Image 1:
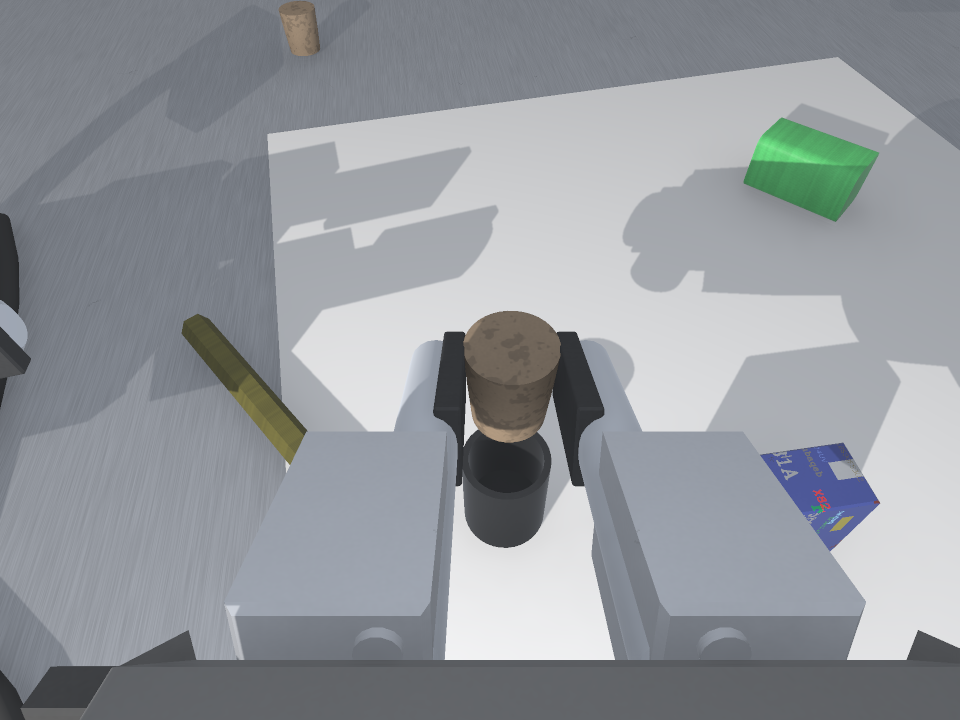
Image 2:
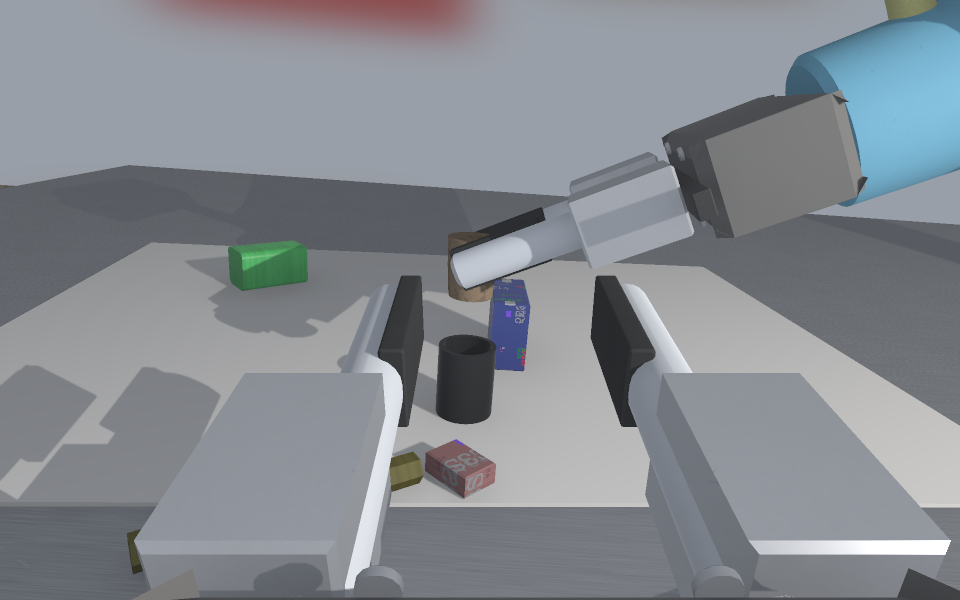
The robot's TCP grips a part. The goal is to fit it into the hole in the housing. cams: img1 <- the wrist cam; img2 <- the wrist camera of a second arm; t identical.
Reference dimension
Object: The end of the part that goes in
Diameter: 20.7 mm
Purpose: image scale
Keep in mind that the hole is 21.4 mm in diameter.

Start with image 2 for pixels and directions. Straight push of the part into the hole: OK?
Yes. It's lined up and straight, so push it straight in.
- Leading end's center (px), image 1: [508, 410]
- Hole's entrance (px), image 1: [506, 458]
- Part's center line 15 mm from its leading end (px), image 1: [510, 374]
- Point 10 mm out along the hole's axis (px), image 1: [507, 439]
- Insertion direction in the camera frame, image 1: [0.01, 0.64, 0.77]
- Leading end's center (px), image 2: [470, 295]
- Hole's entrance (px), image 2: [467, 345]
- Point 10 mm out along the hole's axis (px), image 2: [469, 324]
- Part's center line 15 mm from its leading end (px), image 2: [472, 261]
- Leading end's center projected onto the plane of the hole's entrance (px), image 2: [466, 345]
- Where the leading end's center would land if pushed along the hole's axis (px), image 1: [506, 457]
